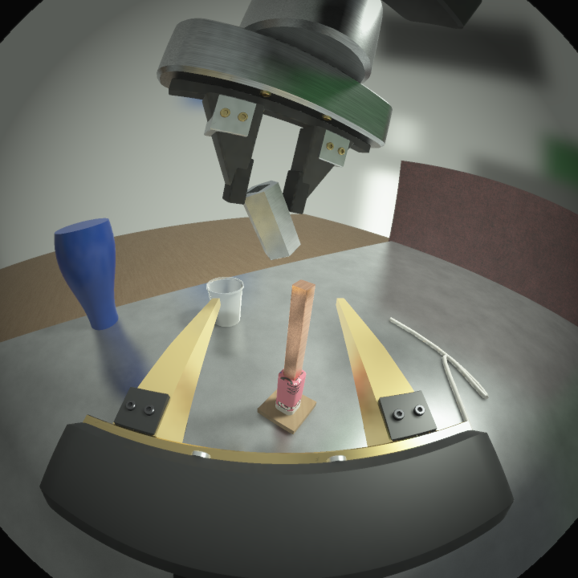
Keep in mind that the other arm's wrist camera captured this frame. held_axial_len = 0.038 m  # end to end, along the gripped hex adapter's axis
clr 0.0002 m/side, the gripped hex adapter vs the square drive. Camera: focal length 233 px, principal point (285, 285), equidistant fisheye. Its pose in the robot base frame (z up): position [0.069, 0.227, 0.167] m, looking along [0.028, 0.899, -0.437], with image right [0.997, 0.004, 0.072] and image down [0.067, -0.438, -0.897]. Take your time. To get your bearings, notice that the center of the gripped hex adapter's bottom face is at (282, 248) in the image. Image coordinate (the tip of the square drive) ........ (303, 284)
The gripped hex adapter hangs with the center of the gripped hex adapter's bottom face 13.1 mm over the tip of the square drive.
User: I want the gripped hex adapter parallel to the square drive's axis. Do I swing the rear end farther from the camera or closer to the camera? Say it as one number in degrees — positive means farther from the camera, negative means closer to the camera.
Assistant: 15.4
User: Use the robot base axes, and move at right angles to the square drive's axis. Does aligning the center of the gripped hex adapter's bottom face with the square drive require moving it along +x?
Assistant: yes
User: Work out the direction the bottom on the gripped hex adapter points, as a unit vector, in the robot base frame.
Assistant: [0.39, 0.22, -0.90]
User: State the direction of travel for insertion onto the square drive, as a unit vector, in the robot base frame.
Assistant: [0.00, 0.00, -1.00]
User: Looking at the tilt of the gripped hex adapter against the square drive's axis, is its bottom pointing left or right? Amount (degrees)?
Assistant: right, 21.8°
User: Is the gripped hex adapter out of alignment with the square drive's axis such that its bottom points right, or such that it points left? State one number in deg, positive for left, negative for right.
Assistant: -21.8
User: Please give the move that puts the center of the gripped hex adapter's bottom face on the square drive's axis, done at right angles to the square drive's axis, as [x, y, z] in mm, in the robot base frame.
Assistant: [12.5, -18.5, 0.0]
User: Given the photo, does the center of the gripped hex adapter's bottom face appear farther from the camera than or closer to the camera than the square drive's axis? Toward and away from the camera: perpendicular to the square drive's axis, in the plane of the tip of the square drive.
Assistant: farther
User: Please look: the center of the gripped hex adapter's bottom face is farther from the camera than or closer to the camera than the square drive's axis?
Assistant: farther
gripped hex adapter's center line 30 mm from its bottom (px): (263, 202)
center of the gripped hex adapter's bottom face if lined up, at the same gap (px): (306, 261)
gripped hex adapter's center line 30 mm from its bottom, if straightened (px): (286, 197)
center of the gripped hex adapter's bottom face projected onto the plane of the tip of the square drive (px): (281, 269)
